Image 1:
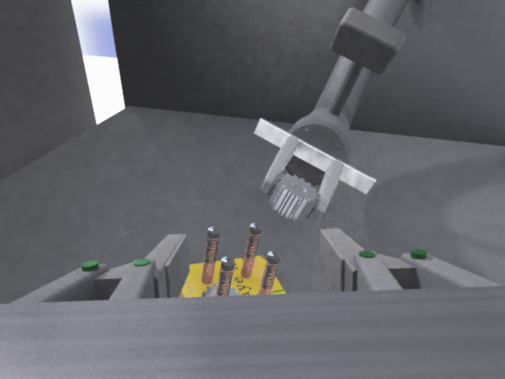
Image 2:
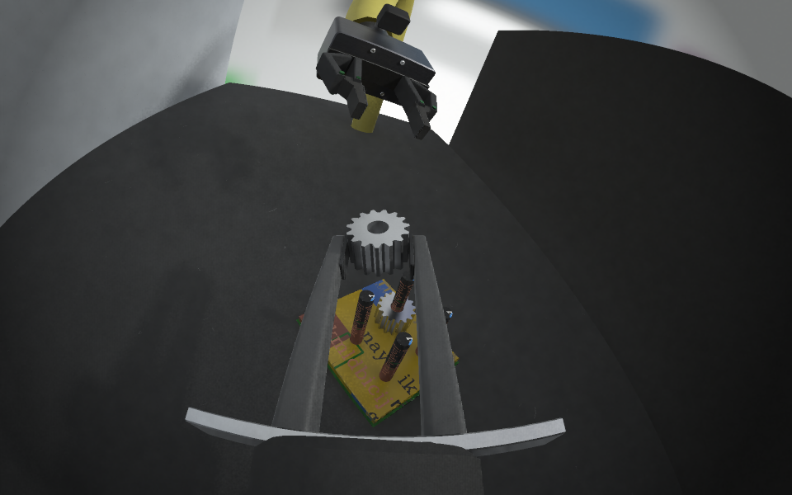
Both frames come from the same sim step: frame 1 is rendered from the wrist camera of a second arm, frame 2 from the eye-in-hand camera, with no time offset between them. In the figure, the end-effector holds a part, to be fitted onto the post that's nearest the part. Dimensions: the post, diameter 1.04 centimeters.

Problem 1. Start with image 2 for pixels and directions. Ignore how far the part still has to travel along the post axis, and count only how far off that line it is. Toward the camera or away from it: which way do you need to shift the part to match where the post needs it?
Away
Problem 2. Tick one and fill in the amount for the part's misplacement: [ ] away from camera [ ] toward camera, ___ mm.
Toward camera, 5.6 mm
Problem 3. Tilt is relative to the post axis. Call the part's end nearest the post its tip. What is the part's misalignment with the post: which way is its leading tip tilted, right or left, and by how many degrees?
Right, 13 degrees
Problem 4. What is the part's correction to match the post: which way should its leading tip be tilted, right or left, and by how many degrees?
Left, 13 degrees
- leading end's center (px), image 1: [287, 207]
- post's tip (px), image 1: [274, 255]
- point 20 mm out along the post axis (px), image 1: [279, 235]
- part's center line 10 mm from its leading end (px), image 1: [293, 197]
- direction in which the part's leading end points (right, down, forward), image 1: [-0.38, 0.78, 0.50]
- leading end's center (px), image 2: [379, 255]
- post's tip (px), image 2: [367, 295]
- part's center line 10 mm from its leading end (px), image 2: [378, 241]
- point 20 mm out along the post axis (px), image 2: [372, 275]
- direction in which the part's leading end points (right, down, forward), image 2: [0.00, 0.76, 0.65]
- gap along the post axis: 0.0431 m
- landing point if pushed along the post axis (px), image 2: [366, 302]
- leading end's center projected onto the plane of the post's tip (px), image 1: [276, 251]
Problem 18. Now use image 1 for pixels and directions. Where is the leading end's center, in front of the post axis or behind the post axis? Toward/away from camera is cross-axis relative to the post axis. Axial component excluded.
behind
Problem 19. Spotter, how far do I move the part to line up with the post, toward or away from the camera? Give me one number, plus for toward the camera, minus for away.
+5.7 mm
